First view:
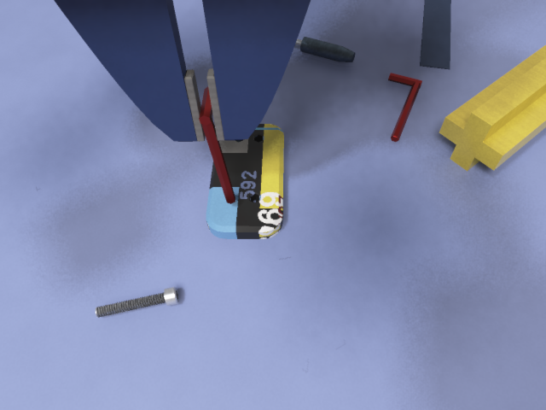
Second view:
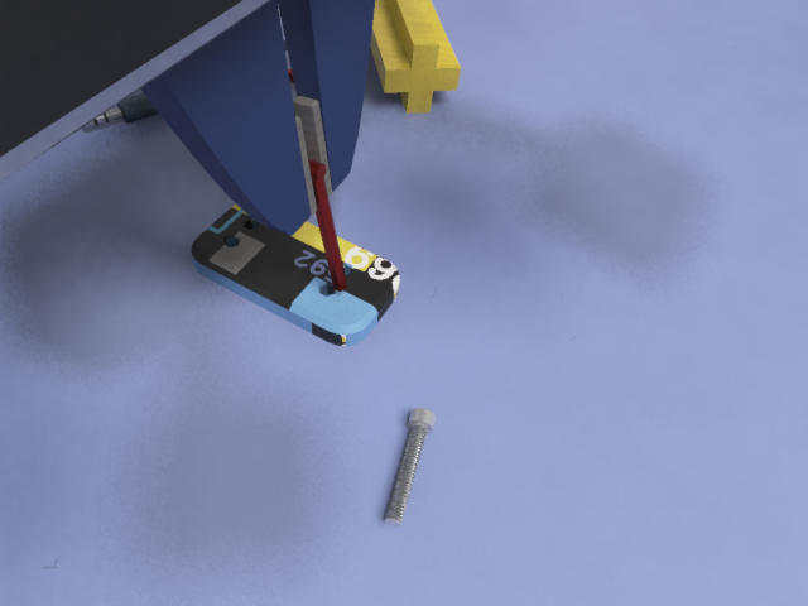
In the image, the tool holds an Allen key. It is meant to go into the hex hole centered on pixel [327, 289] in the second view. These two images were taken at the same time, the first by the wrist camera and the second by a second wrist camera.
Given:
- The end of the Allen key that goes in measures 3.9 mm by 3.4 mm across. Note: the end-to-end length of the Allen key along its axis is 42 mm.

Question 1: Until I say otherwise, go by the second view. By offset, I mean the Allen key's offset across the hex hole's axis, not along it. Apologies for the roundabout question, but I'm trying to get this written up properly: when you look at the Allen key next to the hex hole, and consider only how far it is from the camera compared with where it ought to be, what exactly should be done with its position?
Move it farther from the camera
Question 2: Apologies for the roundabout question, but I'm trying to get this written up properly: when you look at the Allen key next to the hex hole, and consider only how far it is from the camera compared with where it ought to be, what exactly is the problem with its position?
It's too close to the camera
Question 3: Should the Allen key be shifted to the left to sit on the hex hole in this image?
Yes
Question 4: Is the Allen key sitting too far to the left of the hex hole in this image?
No
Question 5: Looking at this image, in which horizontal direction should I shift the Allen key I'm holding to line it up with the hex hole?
To the left.
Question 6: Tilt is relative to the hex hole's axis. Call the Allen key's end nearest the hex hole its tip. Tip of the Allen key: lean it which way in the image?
Left
